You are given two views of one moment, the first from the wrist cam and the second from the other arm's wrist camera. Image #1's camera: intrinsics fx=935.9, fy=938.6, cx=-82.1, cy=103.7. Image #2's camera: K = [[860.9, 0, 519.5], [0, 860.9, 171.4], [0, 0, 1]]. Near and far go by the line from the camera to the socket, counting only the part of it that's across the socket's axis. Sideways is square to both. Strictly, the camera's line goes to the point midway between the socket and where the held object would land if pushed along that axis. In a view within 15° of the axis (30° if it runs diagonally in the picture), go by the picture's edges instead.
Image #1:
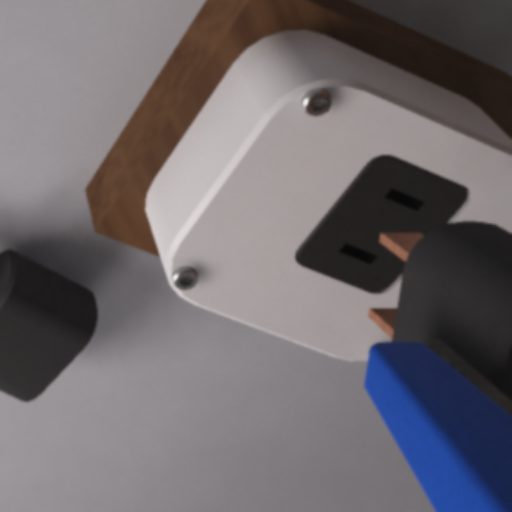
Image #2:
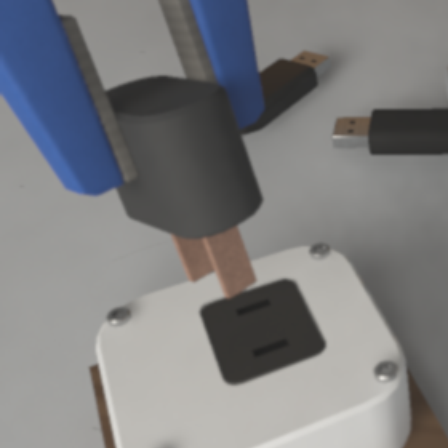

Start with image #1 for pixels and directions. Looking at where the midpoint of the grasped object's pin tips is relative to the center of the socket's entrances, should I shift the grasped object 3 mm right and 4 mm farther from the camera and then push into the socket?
No. Tilt the grasped object's tail end 11 deg left and 11 deg farther from the camera, pivoting on its tip. Twist it 22 deg clockwise, as seen from its tail end. Then make that move, and guide it straight in.
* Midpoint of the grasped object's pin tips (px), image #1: [392, 274]
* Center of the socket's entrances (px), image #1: [381, 227]
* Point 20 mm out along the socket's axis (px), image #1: [434, 306]
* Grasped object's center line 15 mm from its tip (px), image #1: [446, 318]
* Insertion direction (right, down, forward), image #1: [0.02, -0.49, 0.87]
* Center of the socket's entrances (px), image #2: [261, 327]
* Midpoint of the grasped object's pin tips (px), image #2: [223, 282]
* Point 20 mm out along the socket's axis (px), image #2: [244, 253]
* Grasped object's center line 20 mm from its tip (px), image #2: [188, 190]
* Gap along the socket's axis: 15 mm
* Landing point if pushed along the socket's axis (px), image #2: [237, 336]
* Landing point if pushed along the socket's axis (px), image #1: [356, 218]
